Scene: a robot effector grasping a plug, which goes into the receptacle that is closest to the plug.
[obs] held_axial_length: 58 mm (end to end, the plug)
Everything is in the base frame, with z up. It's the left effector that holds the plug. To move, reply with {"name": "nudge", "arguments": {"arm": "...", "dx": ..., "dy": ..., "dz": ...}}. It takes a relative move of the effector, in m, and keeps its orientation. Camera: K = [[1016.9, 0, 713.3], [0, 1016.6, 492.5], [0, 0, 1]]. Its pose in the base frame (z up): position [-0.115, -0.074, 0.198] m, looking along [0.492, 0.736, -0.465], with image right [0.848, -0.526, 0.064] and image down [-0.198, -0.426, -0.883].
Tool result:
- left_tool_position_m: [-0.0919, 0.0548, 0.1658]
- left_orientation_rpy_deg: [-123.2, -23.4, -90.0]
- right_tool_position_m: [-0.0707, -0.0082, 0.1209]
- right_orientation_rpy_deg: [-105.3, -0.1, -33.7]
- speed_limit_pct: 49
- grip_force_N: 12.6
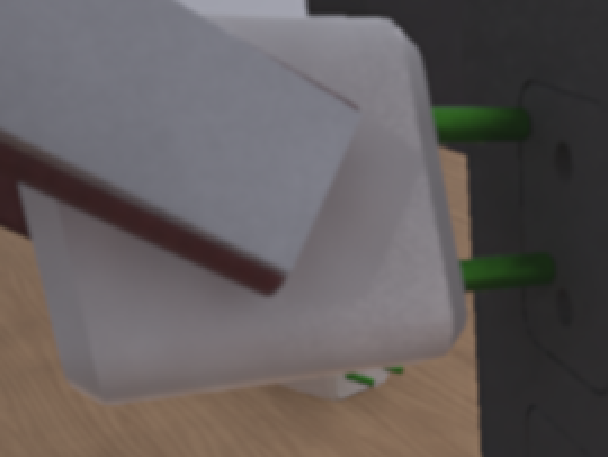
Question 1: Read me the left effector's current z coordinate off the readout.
0.1658
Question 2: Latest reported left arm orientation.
[-123.2, -23.4, -90.0]
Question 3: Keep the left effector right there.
{"name": "nudge", "arguments": {"arm": "left", "dx": 0.0000, "dy": 0.0000, "dz": 0.0000}}
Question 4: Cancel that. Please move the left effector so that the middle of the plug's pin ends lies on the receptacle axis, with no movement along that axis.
{"name": "nudge", "arguments": {"arm": "left", "dx": 0.0000, "dy": -0.0078, "dz": -0.0038}}
